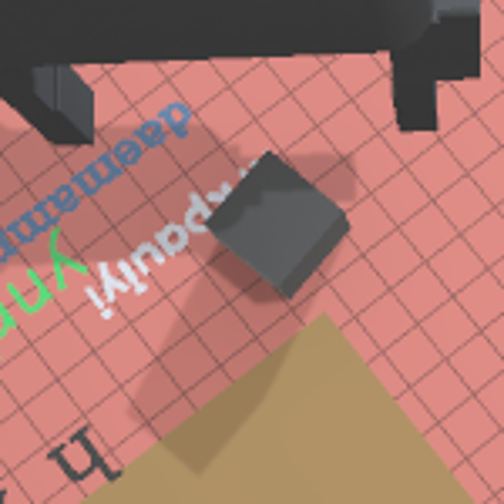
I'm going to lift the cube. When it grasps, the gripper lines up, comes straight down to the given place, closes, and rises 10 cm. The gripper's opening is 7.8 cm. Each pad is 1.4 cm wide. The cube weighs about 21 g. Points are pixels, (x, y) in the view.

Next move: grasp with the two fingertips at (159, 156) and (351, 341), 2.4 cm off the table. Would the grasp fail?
No
